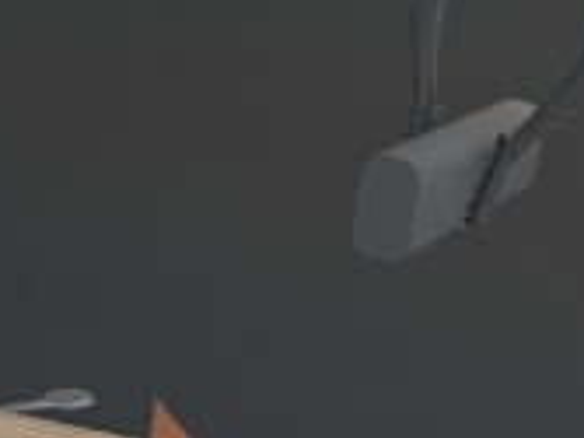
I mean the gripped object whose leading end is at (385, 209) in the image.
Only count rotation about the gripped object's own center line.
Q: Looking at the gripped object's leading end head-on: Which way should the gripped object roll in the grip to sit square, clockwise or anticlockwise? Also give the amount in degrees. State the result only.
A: 9 degrees clockwise
